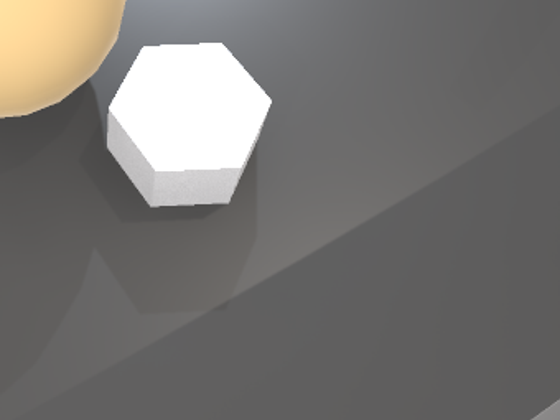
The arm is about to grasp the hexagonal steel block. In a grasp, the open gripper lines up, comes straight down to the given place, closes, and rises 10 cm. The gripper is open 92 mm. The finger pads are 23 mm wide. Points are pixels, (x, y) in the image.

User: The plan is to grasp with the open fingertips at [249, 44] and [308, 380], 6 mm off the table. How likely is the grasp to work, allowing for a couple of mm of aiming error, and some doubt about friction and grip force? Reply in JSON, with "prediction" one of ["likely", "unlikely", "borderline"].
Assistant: {"prediction": "borderline"}
